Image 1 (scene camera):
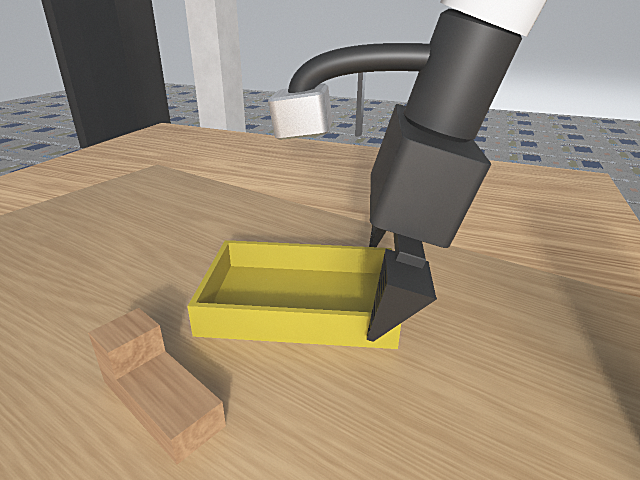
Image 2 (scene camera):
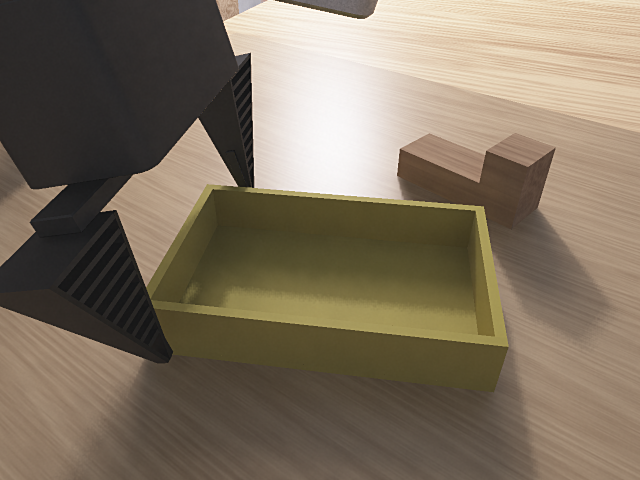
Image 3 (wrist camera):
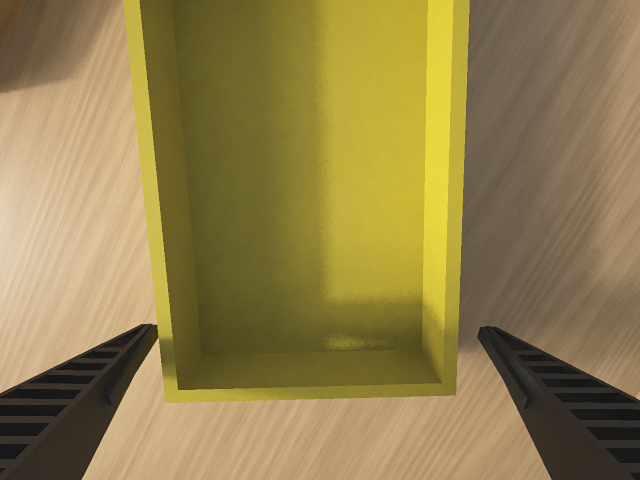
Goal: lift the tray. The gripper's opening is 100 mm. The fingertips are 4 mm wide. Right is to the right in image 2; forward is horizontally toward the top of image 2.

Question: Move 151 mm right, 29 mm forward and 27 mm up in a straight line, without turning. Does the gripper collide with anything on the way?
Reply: Yes
